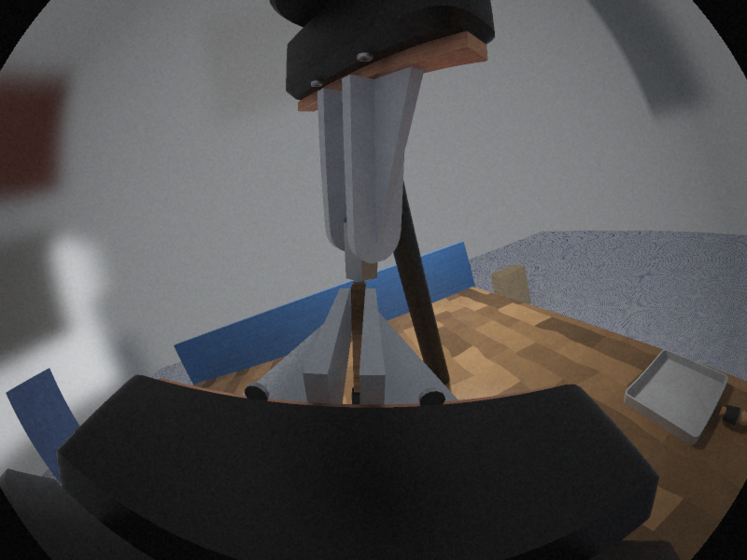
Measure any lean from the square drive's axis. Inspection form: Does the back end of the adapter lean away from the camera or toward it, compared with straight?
The back end leans 13° toward the camera.
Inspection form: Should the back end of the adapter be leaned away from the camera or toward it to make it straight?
The back end should be leaned 13° away from the camera.
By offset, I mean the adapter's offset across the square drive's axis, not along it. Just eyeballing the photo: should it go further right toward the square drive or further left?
It should go further left.
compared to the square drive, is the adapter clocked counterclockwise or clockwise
clockwise
